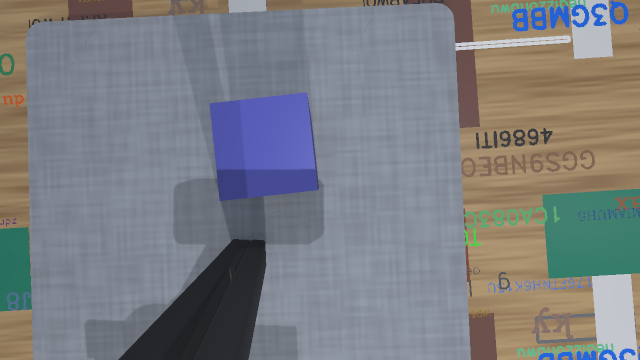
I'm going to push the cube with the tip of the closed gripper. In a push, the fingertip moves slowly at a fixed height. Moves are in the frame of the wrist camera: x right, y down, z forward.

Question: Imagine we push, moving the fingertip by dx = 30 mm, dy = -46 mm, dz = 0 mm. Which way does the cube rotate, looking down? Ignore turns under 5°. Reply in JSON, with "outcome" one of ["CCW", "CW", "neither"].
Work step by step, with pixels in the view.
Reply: The push goes from (249, 253) to (299, 175).
In the view, it goes mostly up.
The center of mass is at (273, 152). Projected to the push's height, it's at (278, 156).
The push's line passes right of the center of mass.
Pushing up, right of the center of mass, turns it counterclockwise.
Answer: {"outcome": "CCW"}
